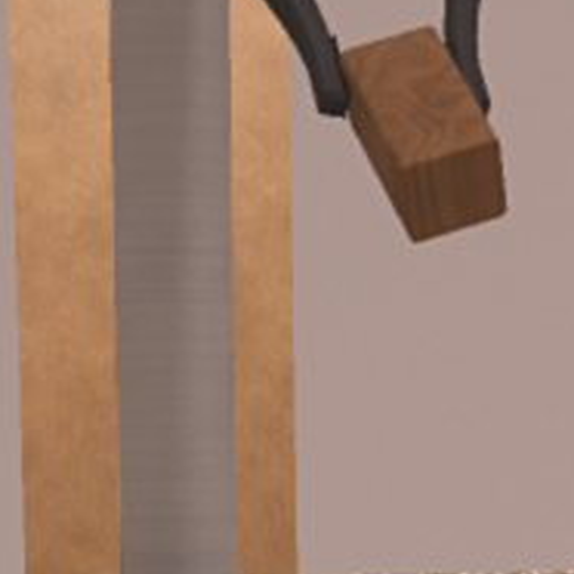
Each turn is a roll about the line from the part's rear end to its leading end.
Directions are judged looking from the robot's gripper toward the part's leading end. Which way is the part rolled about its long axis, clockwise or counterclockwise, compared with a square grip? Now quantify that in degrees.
19° clockwise
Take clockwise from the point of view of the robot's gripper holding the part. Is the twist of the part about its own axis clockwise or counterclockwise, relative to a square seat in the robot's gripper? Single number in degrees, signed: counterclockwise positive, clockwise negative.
-19
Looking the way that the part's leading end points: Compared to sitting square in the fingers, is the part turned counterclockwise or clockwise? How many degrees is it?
19° clockwise
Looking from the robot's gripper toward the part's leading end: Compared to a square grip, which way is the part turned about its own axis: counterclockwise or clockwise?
clockwise
